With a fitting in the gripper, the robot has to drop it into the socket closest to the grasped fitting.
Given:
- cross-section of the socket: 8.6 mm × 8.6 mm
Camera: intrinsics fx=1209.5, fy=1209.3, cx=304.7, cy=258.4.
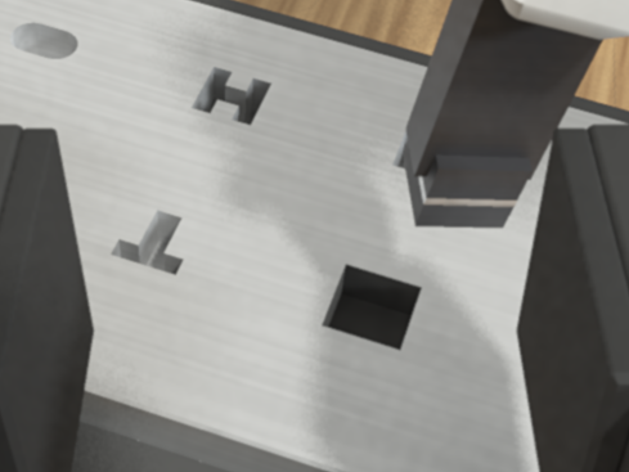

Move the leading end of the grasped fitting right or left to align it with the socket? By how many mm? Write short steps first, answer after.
Tip at (451, 192), socket at (372, 306)
Gap along the axis ≈ 20.7 mm
Pushed straight in, it lands at (418, 319)
Its miss has a component of 47.7 px right
Scale that way ≈ 9.51 px/mm
Offset = 47.7 / 9.51 = 5.0 mm
Final answer: Left, 5.0 mm
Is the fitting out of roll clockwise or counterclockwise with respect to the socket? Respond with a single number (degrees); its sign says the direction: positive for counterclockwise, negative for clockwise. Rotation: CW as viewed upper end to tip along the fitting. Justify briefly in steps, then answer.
Across its tip, its midline runs from (409, 191) to (491, 193)
Matched to the socket, that would run from (410, 177) to (491, 207)
So it's rolled about 24° counterclockwise
Final answer: 24
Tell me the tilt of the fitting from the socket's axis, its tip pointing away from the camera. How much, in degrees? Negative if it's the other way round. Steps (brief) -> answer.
If it were straight, the fitting would be seen about 41° from end-on
It's seen about 41° from end-on
Its upper end leans 41 - 41 = 0°
Final answer: 0
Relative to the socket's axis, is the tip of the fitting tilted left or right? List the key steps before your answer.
Tip at (451, 192)
10 mm back along its center line: (482, 121)
If it were straight, that would be at (470, 117)
The difference has a component of 12.2 px right
At about 11.85 px/mm, that's 12.2 / 11.85 = 1.0 mm
Its upper end leans asin(1.0 / 10) = 6° that way, so its tip points left
Final answer: Left
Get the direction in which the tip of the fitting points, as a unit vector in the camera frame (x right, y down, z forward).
[-0.16, 0.56, 0.81]
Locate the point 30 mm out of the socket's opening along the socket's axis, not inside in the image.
(412, 108)
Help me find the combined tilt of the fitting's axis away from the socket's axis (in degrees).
6°
